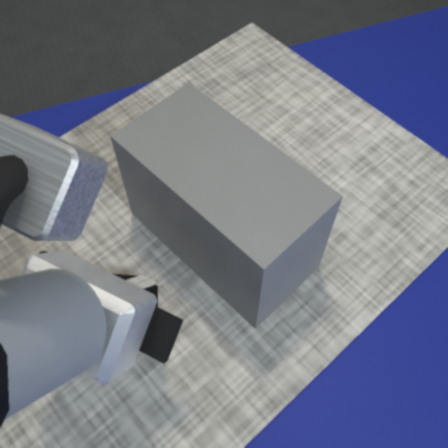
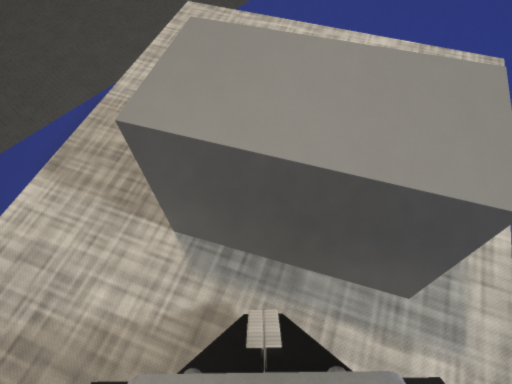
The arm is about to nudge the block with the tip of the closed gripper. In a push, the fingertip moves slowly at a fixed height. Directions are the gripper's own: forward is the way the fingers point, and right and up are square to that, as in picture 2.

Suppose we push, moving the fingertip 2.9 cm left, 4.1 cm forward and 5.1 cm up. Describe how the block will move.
It slides, and turns clockwise by about 20° (seen from above).

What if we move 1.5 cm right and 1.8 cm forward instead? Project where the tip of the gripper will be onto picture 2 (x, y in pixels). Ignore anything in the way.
[296, 304]

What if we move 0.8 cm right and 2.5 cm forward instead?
[280, 298]
